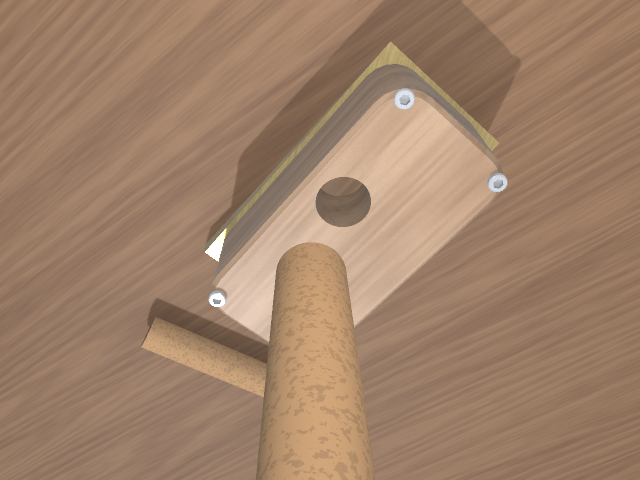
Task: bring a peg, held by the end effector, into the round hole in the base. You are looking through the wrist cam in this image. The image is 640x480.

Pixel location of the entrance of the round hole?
[343, 202]
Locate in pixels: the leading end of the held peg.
[311, 274]
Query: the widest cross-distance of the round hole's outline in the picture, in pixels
56 px
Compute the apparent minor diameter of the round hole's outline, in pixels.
50 px
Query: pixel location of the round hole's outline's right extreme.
[371, 201]
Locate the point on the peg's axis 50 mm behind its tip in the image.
[314, 437]
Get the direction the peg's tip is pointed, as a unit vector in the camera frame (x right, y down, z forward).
[-0.02, -0.40, 0.91]
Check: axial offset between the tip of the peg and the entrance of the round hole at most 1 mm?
no
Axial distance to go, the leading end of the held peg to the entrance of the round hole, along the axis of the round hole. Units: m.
0.0713 m
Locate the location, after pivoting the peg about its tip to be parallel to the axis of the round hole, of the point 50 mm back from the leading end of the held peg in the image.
[310, 461]
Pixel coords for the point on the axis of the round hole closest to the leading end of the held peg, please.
[356, 336]
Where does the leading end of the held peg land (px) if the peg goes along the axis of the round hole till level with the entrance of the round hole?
[311, 155]
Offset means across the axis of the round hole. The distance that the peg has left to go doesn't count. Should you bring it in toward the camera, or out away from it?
Out away from it
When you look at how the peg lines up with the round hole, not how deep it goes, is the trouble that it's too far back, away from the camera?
No
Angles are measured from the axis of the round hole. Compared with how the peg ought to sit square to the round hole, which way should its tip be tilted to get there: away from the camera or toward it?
Toward it
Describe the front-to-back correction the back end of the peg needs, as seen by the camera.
Leaning away from the camera
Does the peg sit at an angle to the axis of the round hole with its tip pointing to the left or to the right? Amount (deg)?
left, 1°
